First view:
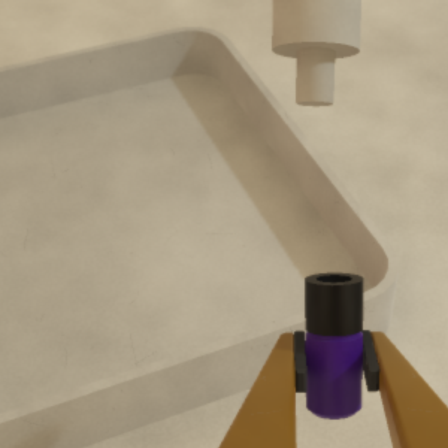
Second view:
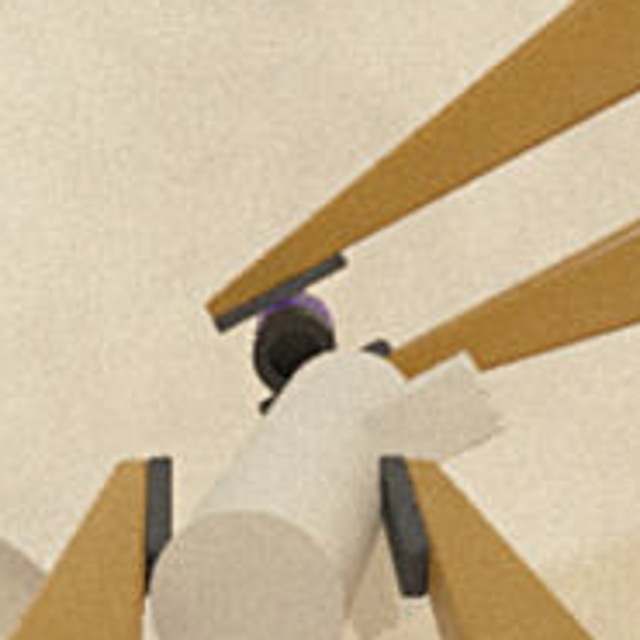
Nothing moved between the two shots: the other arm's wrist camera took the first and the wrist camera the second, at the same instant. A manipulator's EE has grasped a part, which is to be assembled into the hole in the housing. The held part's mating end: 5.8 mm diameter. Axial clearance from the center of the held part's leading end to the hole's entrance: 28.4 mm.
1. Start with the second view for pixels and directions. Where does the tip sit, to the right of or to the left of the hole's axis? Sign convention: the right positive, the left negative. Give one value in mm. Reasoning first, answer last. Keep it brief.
Tip at (358, 401), hole at (294, 356)
Gap along the axis ≈ 28.4 mm
Pushed straight in, it lands at (350, 360)
Its miss has a component of 55.3 px to the right
Scale that way ≈ 8.72 px/mm
Offset = 55.3 / 8.72 = 6.3 mm
Final answer: 6.3

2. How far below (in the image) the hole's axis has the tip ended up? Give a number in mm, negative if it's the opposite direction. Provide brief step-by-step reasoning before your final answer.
Tip at (358, 401), hole at (294, 356)
Gap along the axis ≈ 28.4 mm
Pushed straight in, it lands at (350, 360)
Its miss has a component of 3.4 px toward the bottom of the picture
Scale that way ≈ 8.63 px/mm
Offset = 3.4 / 8.63 = 0.4 mm
Final answer: 0.4

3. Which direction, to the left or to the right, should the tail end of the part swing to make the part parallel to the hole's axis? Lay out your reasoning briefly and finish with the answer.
Tip at (358, 401)
50 mm back along its center line: (285, 534)
If it were straight, that would be at (379, 514)
The difference has a component of 93.4 px to the left
At about 13.31 px/mm, that's 93.4 / 13.31 = 7.0 mm
Its tail end leans asin(7.0 / 50) = 8° that way, so its tip points to the right
Final answer: right

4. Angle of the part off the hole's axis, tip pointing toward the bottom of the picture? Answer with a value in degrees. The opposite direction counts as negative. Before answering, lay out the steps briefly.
Tip at (358, 401)
50 mm back along its center line: (285, 534)
If it were straight, that would be at (379, 514)
The difference has a component of 22.9 px toward the bottom of the picture
At about 12.92 px/mm, that's 22.9 / 12.92 = 1.8 mm
Its tail end leans asin(1.8 / 50) = 2° that way, so its tip points toward the top of the picture
Final answer: -2
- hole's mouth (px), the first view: (334, 278)
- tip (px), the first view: (314, 103)
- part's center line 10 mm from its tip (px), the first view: (316, 35)
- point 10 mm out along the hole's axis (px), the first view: (334, 219)
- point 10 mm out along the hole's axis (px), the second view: (294, 369)
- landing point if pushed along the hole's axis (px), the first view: (315, 286)

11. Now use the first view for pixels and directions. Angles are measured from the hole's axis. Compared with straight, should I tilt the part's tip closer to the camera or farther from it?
Farther from the camera.

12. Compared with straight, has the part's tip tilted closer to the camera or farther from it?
Closer to the camera.
